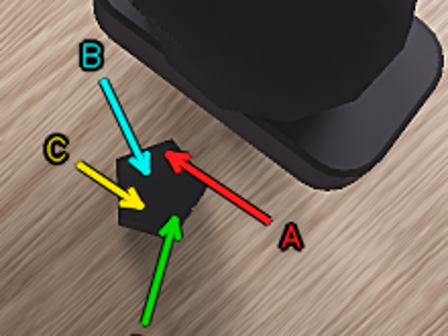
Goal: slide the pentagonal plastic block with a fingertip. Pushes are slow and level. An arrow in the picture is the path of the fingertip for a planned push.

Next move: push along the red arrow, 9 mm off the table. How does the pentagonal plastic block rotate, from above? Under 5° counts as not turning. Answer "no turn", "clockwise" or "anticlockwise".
anticlockwise
